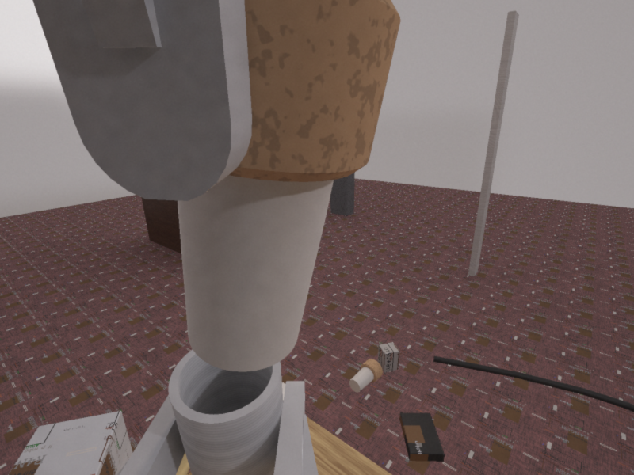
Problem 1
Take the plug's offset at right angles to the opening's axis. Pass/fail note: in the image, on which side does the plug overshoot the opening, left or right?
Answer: Right
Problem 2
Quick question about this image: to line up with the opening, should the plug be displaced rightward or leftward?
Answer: It should be displaced leftward.
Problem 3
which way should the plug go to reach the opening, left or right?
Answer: left
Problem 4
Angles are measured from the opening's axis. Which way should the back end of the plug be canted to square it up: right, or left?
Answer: It should be canted left.
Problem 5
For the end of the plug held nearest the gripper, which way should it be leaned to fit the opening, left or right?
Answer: left
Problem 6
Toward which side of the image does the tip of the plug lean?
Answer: Left
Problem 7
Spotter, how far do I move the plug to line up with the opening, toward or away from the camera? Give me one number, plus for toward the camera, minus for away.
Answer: -10 mm
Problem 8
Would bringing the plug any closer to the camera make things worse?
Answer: Yes
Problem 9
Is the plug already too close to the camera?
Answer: Yes
